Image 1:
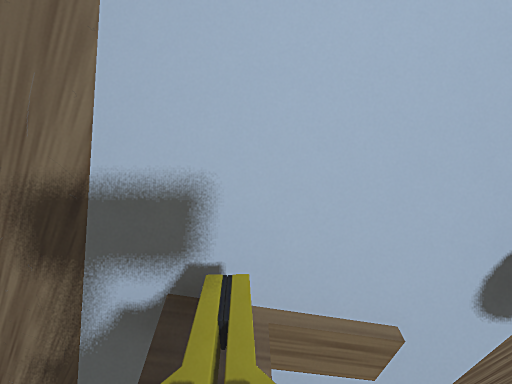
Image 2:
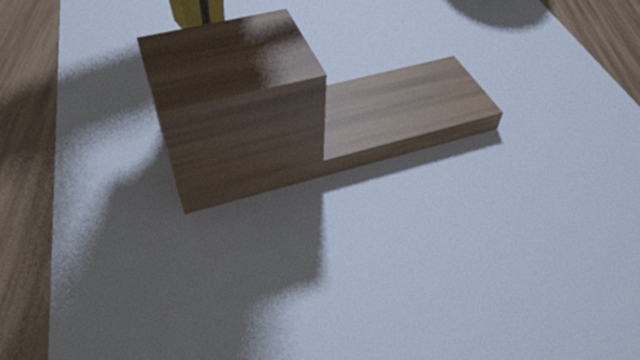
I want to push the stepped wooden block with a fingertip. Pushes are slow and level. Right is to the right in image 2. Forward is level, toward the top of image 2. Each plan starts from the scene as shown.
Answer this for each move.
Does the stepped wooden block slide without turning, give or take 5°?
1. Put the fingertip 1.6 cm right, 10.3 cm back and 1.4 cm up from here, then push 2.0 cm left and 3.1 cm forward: No.
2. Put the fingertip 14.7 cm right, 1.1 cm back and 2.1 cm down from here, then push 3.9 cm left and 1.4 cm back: Yes.
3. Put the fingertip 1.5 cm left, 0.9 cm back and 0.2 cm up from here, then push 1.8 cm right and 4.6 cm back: No.
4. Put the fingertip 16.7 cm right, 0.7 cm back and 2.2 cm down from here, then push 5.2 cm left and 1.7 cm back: Yes.
